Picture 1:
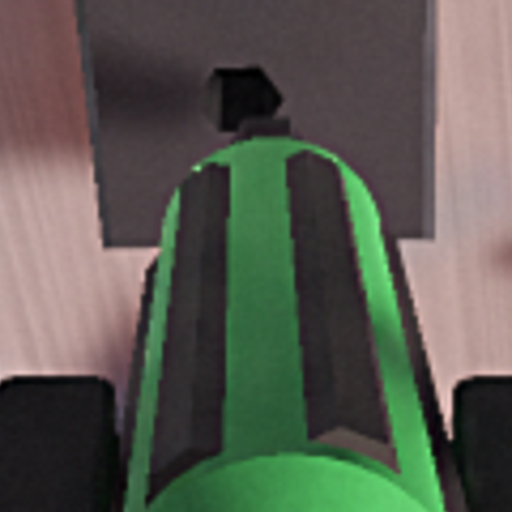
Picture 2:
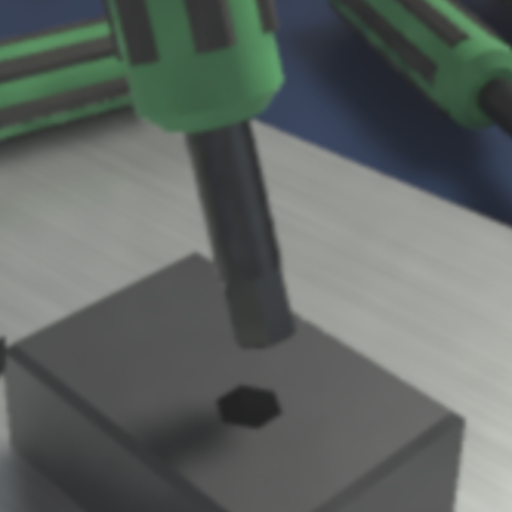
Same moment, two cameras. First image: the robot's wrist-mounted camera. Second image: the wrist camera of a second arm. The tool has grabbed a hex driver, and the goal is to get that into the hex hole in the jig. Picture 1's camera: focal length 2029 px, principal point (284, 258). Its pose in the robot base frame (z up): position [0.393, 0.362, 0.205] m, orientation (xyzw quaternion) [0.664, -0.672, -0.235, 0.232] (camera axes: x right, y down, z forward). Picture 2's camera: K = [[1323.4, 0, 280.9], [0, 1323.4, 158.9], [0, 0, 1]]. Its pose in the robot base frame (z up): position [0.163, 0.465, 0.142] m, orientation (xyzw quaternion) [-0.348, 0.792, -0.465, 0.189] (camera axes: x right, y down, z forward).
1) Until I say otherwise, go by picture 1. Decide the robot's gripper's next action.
Tilt the hex driver's tail end 22° to the far side, pivoting on its tip. Shift the hex driver 3 mm left. Then push it straight in.
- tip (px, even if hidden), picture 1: (267, 152)
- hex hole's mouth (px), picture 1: (239, 100)
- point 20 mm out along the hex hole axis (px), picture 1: (236, 210)
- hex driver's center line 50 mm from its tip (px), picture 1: (274, 299)
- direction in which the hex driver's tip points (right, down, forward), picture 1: [-0.02, -0.29, 0.96]
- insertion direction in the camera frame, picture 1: [0.00, -0.62, 0.78]
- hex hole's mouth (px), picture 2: (249, 406)
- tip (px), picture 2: (265, 338)
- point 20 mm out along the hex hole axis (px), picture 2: (251, 288)
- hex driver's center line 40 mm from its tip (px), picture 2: (199, 54)
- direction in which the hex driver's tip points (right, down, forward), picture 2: [0.21, 0.95, 0.22]
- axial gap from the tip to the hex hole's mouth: 10 mm
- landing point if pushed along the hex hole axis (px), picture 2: (264, 396)
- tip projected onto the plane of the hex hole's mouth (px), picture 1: (268, 98)
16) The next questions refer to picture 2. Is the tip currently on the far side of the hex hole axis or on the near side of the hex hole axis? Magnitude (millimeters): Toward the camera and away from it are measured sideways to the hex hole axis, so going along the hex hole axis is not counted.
far side, 2 mm
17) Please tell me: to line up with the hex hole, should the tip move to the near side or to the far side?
near side
